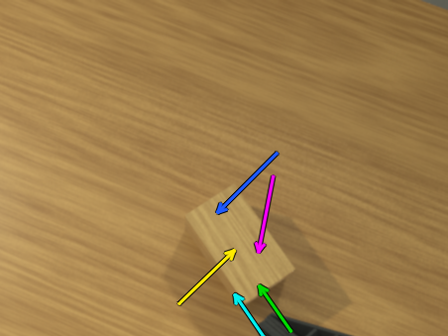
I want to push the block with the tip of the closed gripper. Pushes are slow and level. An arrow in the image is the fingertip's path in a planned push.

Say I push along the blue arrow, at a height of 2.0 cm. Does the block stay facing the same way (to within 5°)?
No.
